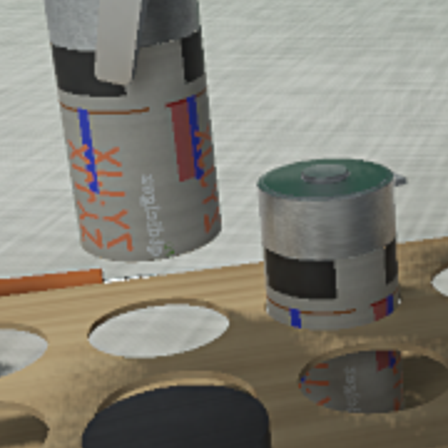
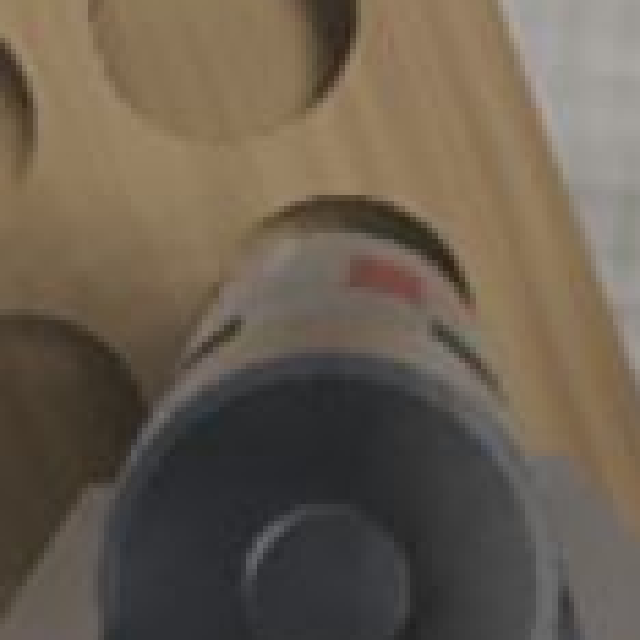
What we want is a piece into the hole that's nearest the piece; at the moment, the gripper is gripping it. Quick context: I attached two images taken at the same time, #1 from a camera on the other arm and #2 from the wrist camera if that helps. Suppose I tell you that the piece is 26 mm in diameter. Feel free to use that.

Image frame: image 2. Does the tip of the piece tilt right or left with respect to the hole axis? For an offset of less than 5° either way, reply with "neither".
neither
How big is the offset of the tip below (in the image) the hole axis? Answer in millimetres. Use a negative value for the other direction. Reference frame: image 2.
+0.9
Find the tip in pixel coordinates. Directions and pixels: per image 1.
[152, 234]
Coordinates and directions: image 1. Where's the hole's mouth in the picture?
[159, 326]
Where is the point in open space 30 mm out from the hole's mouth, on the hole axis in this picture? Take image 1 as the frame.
[141, 176]
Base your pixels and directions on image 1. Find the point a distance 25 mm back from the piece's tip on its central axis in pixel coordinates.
[135, 104]
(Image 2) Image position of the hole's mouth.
[341, 327]
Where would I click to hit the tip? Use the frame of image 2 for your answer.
[340, 379]
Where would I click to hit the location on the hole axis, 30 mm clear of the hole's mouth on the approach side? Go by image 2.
[350, 400]
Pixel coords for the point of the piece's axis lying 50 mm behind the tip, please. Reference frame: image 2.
[327, 583]
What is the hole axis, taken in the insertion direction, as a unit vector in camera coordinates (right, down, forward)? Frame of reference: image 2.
[-0.04, 0.01, 1.00]
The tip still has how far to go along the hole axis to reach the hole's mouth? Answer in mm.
18.8 mm
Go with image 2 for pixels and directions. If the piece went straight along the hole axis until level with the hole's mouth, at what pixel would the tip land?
[335, 336]
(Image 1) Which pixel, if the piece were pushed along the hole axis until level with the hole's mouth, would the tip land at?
[162, 327]
